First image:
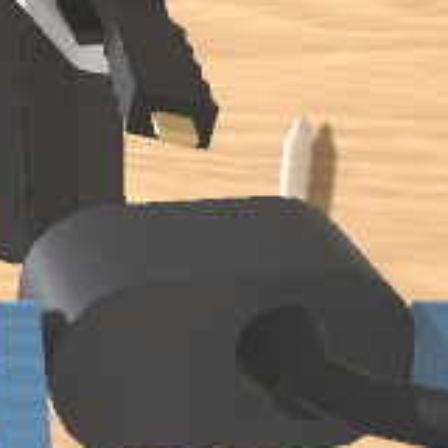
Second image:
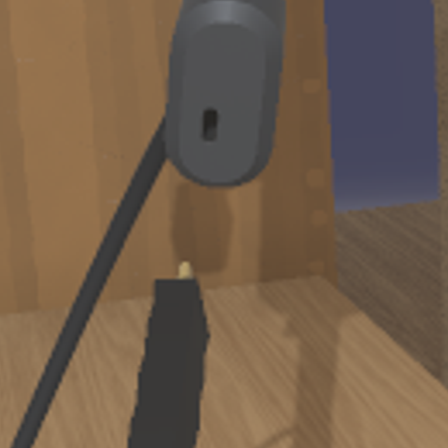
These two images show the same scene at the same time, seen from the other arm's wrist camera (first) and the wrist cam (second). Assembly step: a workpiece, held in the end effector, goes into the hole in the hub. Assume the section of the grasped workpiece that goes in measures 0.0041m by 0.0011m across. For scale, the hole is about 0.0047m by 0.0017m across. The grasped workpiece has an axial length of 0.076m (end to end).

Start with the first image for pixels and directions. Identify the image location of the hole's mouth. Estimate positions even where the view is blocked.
(218, 256)
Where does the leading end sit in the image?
(177, 137)
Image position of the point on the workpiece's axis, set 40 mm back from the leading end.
(137, 23)
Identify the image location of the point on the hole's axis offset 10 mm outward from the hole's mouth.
(185, 209)
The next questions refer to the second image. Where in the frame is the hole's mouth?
(209, 126)
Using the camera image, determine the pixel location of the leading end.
(187, 275)
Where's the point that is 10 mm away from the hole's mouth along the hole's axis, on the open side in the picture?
(202, 164)
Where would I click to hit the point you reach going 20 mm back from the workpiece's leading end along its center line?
(167, 413)
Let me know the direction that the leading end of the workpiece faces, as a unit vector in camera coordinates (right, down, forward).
[0.07, -0.61, 0.79]
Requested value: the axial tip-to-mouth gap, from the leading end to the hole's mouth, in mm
28 mm
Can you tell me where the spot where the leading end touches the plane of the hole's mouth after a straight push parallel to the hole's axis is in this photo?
(208, 153)
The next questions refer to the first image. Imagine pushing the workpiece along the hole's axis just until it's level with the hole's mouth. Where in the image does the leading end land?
(266, 255)
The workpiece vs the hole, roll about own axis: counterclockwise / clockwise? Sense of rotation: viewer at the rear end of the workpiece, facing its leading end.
Counterclockwise
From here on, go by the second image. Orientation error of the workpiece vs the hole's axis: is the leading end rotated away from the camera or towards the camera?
Towards
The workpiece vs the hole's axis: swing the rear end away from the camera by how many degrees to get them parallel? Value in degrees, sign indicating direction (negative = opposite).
-8
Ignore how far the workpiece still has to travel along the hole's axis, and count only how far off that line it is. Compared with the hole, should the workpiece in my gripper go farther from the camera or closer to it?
It should go closer to the camera.
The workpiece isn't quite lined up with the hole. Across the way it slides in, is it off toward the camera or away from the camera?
away
